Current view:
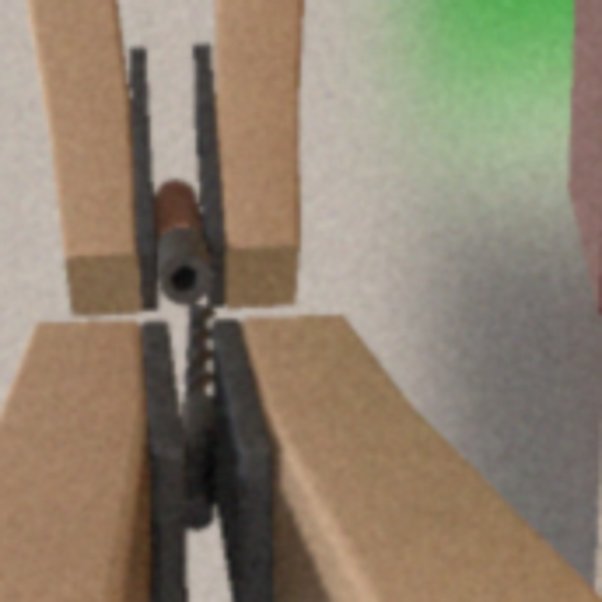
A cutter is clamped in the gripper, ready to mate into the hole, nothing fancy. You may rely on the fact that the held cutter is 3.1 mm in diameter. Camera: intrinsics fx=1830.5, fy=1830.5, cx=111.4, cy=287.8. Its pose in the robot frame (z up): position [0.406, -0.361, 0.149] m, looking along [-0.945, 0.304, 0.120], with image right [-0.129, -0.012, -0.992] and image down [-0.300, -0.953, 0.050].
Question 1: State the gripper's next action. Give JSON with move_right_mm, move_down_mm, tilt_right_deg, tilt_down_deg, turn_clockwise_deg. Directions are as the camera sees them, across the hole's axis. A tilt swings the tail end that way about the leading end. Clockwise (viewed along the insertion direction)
{"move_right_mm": -1.1, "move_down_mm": 2.9, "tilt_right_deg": 3, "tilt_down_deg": 0, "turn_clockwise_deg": 0}
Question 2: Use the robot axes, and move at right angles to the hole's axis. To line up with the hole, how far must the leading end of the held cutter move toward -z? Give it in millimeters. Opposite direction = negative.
-1.4
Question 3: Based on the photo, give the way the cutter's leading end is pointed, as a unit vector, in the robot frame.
[-0.84, 0.54, 0.05]
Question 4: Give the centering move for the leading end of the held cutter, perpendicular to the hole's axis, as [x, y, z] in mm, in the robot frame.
[-1.4, -2.4, 1.4]
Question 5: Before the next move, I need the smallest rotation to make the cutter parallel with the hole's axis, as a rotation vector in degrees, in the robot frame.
[1, 2, 0]
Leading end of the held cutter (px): (202, 311)
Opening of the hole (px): (185, 279)
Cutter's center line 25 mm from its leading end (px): (200, 379)
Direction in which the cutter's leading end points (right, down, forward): [0.06, -0.26, 0.96]
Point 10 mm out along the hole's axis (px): (187, 301)
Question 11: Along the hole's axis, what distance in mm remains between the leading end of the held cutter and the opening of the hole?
Unclear from nearly end-on: probably 17 to 41 mm. A side view would settle it.
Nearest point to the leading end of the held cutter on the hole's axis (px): (191, 336)
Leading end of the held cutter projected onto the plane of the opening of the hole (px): (194, 257)
